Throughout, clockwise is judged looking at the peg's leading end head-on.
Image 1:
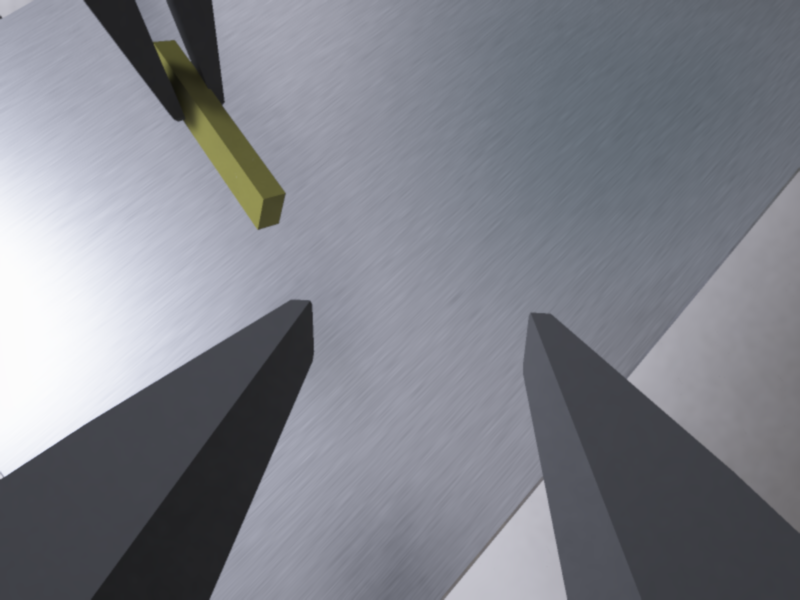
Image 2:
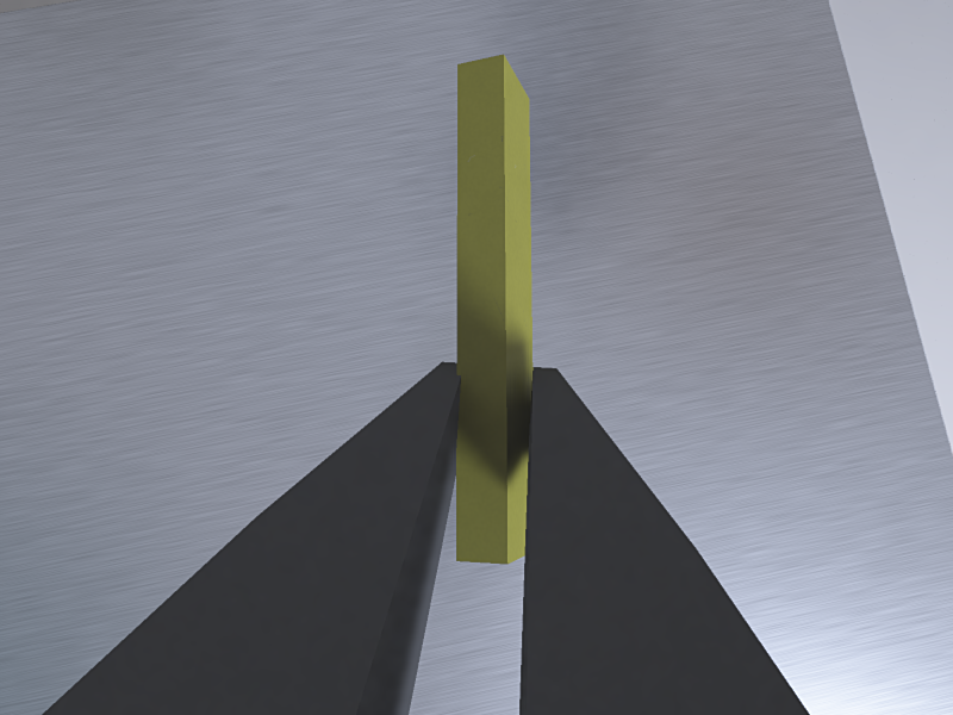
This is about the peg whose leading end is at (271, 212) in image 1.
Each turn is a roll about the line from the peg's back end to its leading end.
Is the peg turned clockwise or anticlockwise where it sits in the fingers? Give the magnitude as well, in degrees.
Clockwise, 17°
